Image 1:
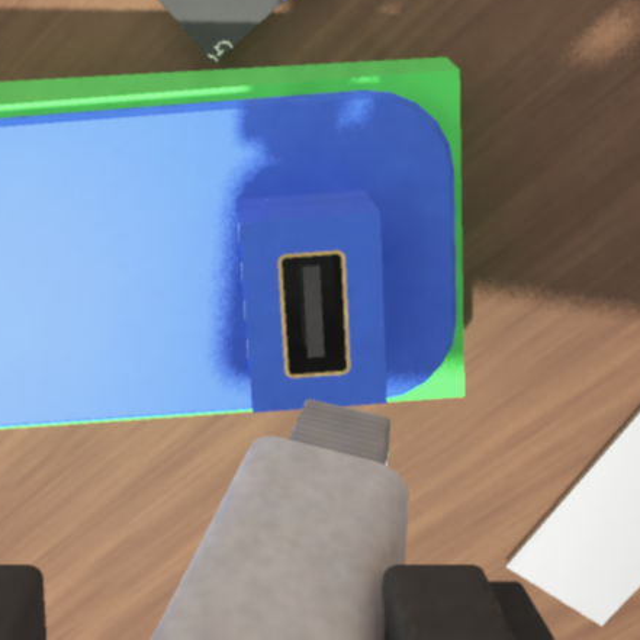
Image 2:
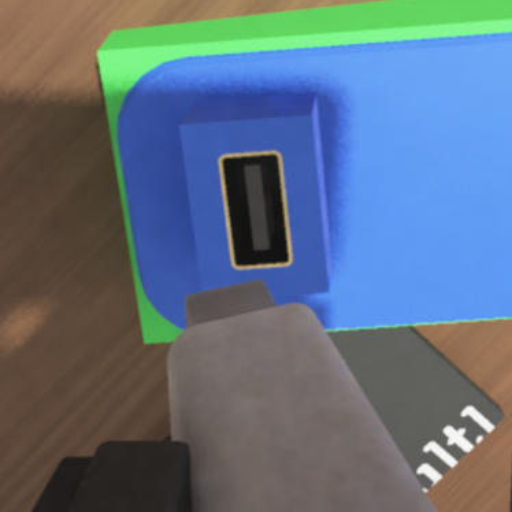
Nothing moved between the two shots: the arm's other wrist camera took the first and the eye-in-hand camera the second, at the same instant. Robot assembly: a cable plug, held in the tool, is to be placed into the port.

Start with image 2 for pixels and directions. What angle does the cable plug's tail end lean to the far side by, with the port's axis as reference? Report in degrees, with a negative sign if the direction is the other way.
-10

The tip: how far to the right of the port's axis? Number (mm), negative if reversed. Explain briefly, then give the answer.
Tip at (228, 365), port at (256, 211)
Gap along the axis ≈ 28.9 mm
Pushed straight in, it lands at (267, 206)
Its miss has a component of 10.0 px right
Scale that way ≈ 7.87 px/mm
Offset = 10.0 / 7.87 = 1.3 mm
=> 1.3

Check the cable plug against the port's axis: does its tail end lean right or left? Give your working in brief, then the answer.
Tip at (228, 365)
10 mm back along its center line: (256, 446)
If it were straight, that would be at (203, 462)
The difference has a component of 47.9 px right
At about 13.85 px/mm, that's 47.9 / 13.85 = 3.5 mm
Its tail end leans asin(3.5 / 10) = 20° that way, so its tip points left
=> right

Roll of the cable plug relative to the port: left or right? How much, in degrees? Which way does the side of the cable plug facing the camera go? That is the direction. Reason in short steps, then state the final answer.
Across its tip, its midline runs from (188, 375) to (265, 355)
Matched to the port, that would run from (188, 377) to (265, 352)
So it's rolled about 4° right
=> right, 4°

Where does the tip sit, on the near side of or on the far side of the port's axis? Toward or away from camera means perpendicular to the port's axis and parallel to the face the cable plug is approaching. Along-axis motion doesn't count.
near side

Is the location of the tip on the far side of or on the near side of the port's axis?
near side
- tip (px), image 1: (344, 485)
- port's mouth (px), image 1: (314, 315)
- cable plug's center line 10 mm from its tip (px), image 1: (314, 584)
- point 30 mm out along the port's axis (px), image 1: (366, 486)
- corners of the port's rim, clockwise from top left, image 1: (281, 257), (341, 253), (346, 370), (288, 374)
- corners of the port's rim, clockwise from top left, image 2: (221, 157), (277, 153), (289, 262), (235, 266)
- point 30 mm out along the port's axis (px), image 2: (208, 381)
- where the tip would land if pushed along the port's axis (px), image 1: (301, 320)
